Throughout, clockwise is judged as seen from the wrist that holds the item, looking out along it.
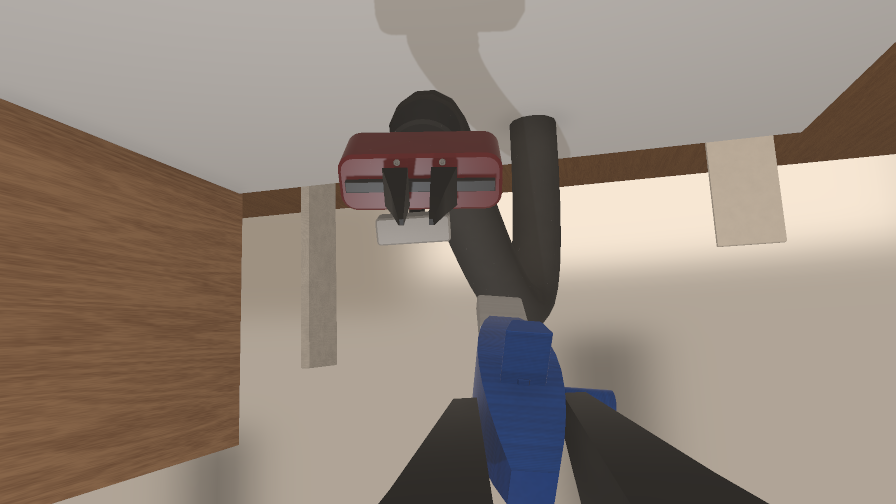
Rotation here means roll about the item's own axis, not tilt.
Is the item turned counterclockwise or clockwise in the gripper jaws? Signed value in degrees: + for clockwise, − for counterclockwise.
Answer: 7

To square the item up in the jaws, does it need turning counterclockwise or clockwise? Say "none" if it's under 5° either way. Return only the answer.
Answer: Counterclockwise
